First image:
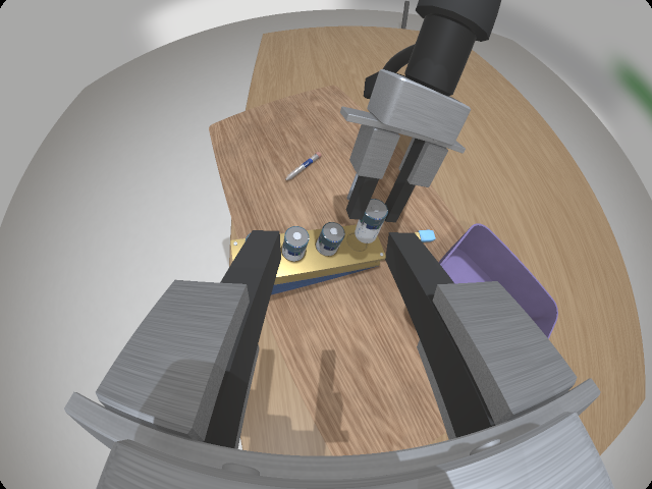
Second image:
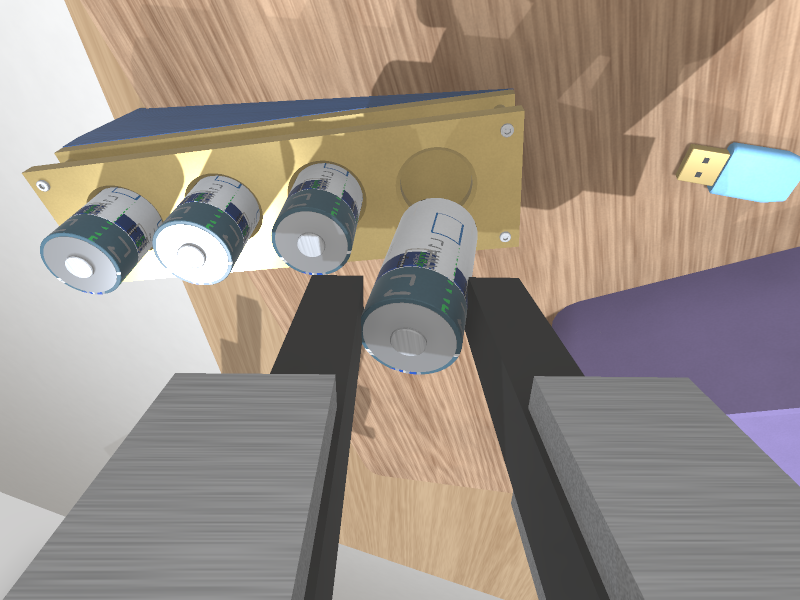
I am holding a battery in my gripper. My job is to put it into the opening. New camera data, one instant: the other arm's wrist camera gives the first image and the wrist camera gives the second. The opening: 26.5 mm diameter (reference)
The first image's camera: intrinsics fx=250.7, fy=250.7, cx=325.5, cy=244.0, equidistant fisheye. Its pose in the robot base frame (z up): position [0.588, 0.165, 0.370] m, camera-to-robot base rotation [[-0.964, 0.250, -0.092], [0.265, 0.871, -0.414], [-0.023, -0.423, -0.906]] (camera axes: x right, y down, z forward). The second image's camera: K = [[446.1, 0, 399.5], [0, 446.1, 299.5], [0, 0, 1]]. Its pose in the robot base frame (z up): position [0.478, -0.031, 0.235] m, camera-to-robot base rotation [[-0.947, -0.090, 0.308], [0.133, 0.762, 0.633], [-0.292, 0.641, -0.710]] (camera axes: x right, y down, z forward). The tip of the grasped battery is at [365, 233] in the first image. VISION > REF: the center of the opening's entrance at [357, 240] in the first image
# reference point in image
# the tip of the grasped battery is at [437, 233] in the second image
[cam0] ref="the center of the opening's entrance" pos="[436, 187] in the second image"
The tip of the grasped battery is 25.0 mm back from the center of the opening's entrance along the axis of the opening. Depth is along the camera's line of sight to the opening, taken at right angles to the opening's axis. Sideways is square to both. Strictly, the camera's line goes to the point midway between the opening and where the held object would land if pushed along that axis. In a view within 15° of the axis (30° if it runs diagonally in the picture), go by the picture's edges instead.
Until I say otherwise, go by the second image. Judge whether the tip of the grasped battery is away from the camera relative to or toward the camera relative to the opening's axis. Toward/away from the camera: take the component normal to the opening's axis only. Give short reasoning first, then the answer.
The second image: tip at [437, 233], opening at [436, 187]
The first image: tip at [365, 233], opening at [357, 240]
Let g be the gap along the axis, d the offset away from the second image's camera, and s the offset to the right in the second image
s ≈ -0.3 mm
In the second image it looks 14.8 mm out along the axis: 0.44 g + 0.9 d = 14.8
In the first image it looks 12.1 mm out along the axis: 0.59 g - 0.56 d + 0.59 s = 12.1
Solving: g = 24.9 mm, d = 4.3 mm
=> Away
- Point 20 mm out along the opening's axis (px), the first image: [363, 232]
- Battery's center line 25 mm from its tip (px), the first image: [370, 222]
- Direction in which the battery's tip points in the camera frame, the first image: [-0.06, 0.46, 0.89]
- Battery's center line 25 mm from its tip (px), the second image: [425, 278]
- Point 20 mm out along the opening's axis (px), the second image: [437, 214]
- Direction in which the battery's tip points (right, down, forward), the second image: [0.20, -0.63, 0.75]
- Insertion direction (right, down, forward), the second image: [0.04, -0.64, 0.77]
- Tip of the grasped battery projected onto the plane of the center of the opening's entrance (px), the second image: [435, 198]
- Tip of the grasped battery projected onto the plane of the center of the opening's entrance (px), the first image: [358, 243]
